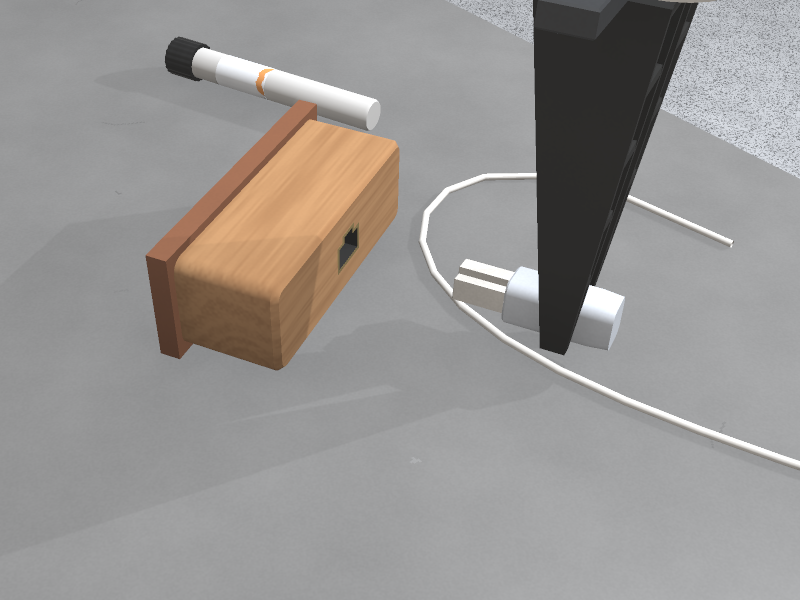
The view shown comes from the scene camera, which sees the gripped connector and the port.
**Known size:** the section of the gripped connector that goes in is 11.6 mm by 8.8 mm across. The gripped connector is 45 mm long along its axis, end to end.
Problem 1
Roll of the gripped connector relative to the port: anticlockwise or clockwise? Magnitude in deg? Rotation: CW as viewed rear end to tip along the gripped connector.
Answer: 8° clockwise
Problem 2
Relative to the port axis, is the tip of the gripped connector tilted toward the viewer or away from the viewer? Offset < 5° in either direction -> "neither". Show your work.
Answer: If it were straight, the gripped connector would be seen about 76° from end-on
It's seen about 75° from end-on
Its rear end leans 76 - 75 = 1° toward the viewer, so its tip points away from the viewer
=> neither
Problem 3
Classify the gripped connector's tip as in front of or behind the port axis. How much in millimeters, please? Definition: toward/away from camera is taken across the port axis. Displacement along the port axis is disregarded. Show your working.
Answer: Tip at [460, 279], port at [348, 248]
Gap along the axis ≈ 33.1 mm
Pushed straight in, it lands at [353, 248]
Its miss has a component of 5.0 px away from the viewer
Scale that way ≈ 1.17 px/mm
Offset = 5.0 / 1.17 = 4.3 mm
=> 4.3 mm behind
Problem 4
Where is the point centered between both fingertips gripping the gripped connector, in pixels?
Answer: [562, 332]
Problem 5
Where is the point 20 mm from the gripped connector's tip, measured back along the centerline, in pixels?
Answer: [527, 298]
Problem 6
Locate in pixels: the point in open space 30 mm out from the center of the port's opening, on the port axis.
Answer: [446, 276]
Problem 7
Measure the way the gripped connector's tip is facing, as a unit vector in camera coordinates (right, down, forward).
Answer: [-0.91, -0.27, 0.30]
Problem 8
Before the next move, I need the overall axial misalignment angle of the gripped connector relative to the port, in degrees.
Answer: 1
